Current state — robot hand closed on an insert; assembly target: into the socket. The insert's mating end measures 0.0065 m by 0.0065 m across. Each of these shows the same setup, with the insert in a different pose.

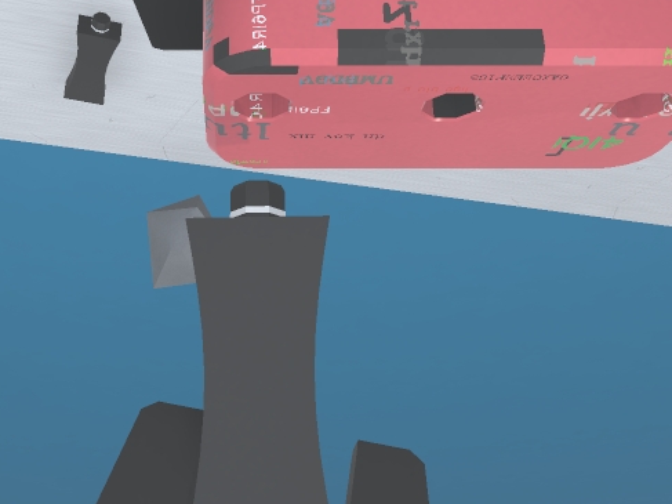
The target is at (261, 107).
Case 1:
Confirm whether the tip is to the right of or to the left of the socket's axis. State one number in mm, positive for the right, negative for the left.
-0.6

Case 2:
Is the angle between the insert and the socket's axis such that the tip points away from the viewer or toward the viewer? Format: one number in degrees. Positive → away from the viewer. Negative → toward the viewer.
0

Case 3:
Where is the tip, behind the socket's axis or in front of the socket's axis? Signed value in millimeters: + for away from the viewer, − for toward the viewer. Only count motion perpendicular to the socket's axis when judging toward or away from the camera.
1.8

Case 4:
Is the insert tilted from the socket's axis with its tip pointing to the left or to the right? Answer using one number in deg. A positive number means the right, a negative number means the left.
0

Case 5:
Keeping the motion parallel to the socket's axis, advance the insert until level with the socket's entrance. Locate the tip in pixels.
(256, 114)

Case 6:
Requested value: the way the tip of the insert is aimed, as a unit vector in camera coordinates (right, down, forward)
[0.00, -0.93, 0.36]

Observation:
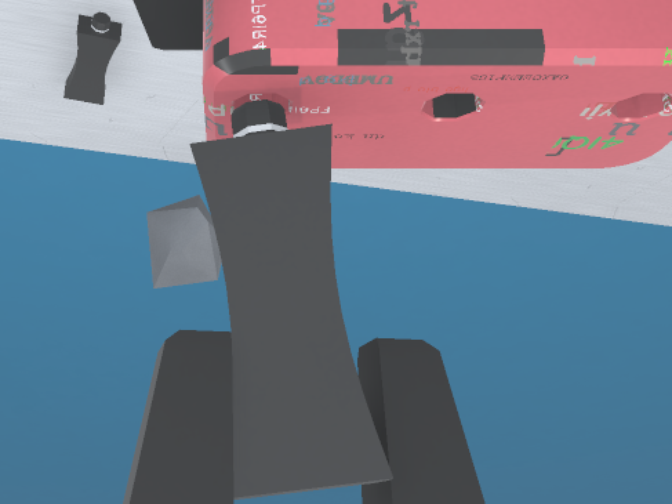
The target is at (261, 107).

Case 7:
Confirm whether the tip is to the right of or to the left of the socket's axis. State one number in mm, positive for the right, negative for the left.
-0.5

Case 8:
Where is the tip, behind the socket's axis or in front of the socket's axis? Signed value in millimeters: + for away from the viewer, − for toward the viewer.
-1.3

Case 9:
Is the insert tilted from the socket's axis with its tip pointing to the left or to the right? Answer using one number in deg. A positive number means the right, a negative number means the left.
-6

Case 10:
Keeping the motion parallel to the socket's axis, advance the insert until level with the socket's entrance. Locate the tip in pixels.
(257, 102)

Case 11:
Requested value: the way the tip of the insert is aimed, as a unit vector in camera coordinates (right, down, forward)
[-0.11, -0.93, 0.36]

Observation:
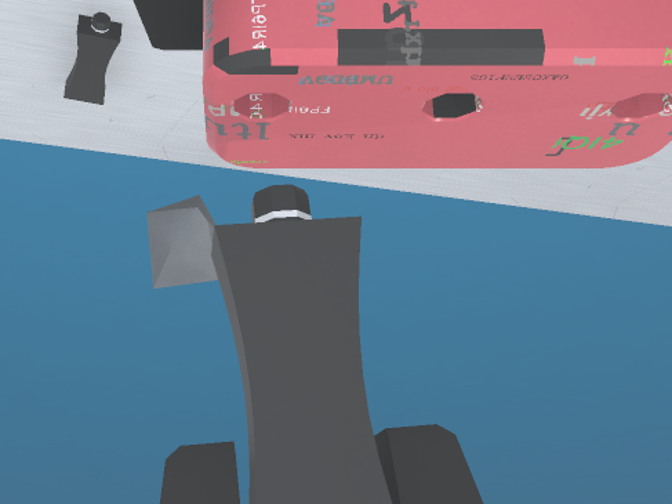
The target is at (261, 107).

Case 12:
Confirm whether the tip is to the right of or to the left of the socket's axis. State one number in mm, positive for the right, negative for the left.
1.8

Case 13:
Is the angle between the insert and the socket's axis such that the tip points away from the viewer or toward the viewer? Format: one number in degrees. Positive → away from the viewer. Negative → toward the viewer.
2

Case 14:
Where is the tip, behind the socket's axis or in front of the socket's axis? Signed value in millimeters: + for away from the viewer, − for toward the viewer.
-0.4

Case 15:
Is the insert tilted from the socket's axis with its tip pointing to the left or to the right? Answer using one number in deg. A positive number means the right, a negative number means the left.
-5

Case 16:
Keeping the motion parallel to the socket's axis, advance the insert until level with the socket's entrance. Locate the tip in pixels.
(276, 105)

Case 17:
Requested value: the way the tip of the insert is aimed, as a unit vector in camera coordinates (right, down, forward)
[-0.09, -0.91, 0.40]

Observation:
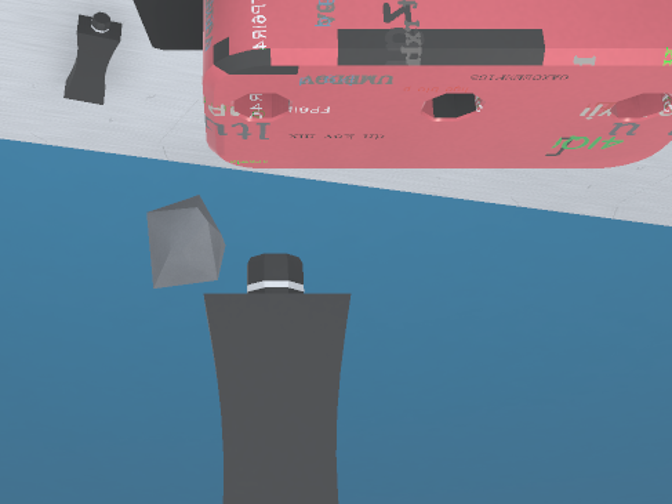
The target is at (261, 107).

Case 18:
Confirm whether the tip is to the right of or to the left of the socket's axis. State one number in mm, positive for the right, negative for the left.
1.3

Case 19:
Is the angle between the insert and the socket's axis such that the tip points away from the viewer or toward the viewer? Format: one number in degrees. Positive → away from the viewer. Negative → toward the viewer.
0

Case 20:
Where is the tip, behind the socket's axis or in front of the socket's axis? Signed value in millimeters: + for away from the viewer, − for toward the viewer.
3.1

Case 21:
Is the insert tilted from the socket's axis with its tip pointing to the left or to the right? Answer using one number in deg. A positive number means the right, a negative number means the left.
0

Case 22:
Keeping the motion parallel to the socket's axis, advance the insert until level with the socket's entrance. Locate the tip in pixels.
(271, 118)

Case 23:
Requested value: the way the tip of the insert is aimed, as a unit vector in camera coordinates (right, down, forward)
[0.00, -0.93, 0.36]

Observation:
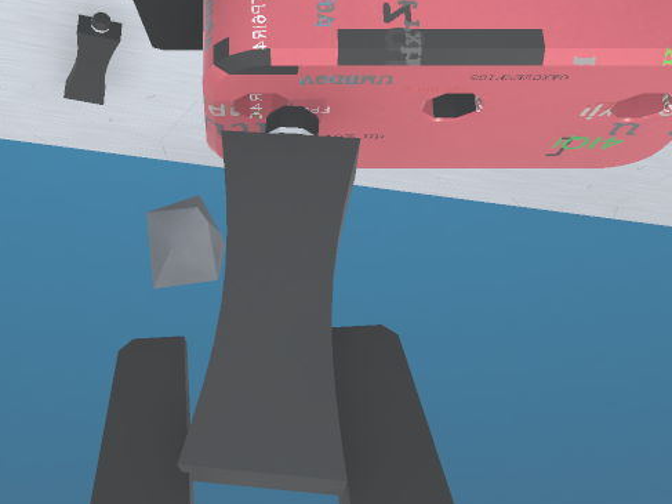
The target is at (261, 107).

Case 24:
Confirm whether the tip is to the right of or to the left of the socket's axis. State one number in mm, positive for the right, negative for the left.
3.9

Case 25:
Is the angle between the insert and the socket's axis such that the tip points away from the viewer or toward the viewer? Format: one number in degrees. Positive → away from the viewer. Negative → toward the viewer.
7

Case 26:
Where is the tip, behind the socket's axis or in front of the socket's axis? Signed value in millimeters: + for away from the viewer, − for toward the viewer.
2.1

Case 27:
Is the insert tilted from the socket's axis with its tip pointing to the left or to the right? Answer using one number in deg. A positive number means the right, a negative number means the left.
6

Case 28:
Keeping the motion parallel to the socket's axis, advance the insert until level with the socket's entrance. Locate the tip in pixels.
(293, 114)

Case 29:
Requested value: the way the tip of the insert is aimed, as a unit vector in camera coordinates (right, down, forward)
[0.10, -0.88, 0.46]

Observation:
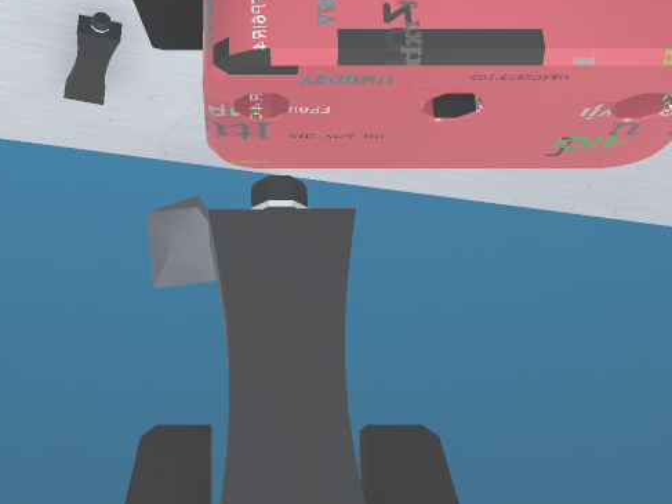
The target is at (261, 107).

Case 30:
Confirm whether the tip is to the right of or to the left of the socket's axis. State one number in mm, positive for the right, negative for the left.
1.8

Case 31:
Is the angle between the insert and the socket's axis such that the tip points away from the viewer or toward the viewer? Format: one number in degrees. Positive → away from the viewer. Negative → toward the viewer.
6

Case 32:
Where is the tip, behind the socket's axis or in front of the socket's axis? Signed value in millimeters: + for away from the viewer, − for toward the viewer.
-0.4

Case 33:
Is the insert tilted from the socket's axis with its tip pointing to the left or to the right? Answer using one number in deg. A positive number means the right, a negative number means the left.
-1

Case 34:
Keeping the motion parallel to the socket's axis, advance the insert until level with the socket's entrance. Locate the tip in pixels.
(276, 105)

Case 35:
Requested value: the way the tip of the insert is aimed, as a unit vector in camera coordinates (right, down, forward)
[-0.01, -0.89, 0.45]

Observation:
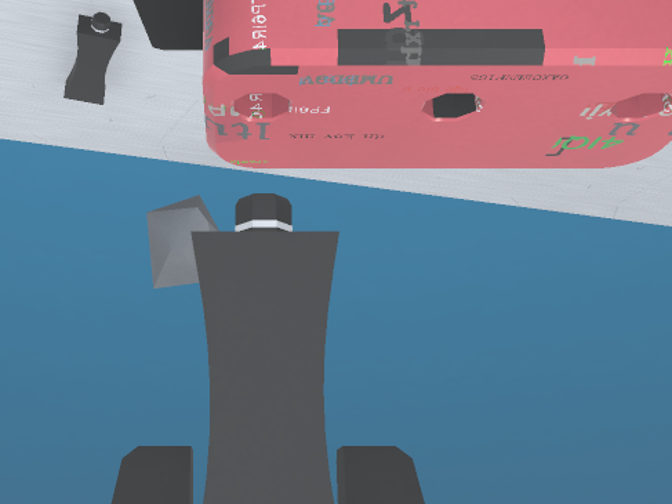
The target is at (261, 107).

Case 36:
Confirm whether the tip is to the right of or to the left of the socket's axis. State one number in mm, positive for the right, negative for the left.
0.0

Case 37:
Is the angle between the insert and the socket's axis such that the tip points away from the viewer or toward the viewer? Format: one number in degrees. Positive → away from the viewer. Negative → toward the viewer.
0

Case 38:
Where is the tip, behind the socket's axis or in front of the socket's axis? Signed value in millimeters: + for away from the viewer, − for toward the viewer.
0.0

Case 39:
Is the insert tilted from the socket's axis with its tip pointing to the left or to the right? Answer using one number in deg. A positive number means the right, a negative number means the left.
0

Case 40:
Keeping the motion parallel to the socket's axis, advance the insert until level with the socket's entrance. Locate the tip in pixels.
(261, 107)

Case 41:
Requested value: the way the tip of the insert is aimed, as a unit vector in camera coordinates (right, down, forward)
[0.00, -0.93, 0.36]

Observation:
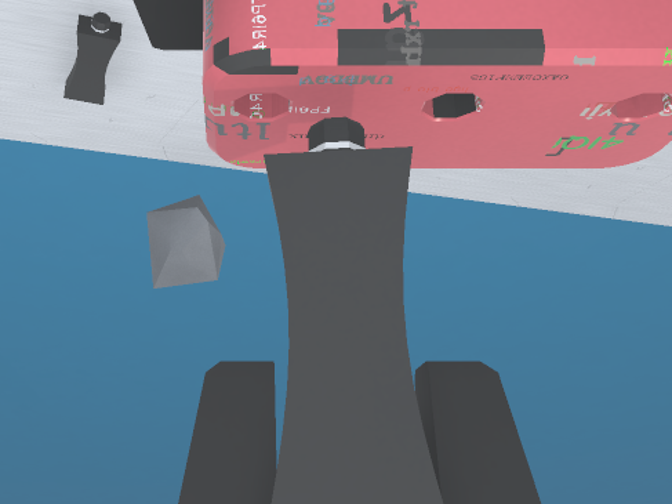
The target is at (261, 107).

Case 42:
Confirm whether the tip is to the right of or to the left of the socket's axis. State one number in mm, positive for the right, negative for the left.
8.9

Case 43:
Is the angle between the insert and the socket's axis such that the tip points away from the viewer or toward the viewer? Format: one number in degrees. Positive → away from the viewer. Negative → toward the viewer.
3

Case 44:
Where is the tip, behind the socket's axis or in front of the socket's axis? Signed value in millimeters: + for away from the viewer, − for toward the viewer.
-2.2

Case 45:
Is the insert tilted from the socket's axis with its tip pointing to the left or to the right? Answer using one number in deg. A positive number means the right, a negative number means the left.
0

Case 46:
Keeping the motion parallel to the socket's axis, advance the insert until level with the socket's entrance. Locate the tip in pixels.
(333, 96)

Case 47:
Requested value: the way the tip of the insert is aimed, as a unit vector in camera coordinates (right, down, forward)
[0.00, -0.91, 0.41]
